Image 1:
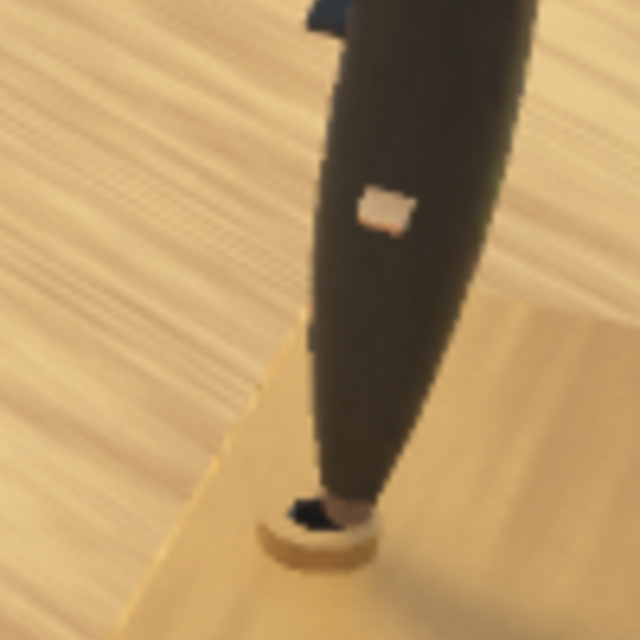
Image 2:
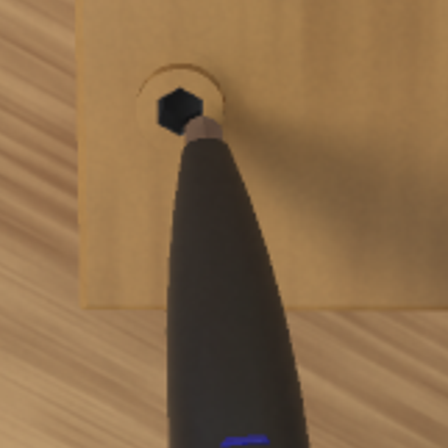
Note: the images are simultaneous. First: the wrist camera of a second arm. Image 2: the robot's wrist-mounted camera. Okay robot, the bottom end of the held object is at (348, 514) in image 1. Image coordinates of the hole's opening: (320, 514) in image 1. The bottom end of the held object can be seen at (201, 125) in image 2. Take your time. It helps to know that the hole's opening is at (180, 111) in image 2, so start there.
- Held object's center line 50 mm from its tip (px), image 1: (436, 51)
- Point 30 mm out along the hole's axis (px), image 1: (366, 154)
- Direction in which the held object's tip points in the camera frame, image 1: [0.02, 0.52, 0.85]
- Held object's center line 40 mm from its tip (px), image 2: (236, 426)
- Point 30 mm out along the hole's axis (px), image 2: (162, 213)
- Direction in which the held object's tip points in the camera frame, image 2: [-0.12, -0.53, 0.84]
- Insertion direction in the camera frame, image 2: [-0.02, -0.19, 0.98]
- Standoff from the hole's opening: 1 mm
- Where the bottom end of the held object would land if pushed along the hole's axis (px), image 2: (202, 121)
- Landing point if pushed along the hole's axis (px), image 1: (346, 528)

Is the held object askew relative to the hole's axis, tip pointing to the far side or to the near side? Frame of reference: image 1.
Far side

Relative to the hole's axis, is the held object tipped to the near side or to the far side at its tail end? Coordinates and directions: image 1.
Near side

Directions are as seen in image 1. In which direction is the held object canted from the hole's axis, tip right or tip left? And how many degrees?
Left, 2°

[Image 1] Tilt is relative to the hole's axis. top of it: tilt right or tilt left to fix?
left

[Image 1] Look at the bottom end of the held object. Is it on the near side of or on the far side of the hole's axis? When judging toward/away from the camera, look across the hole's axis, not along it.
Near side

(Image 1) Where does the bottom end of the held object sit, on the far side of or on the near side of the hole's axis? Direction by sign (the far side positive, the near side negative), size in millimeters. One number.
-1

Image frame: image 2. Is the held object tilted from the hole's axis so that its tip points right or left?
Left

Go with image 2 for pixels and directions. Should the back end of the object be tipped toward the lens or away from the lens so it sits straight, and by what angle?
Toward the lens, 20°

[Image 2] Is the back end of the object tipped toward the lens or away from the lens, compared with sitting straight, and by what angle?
Away from the lens, 20°
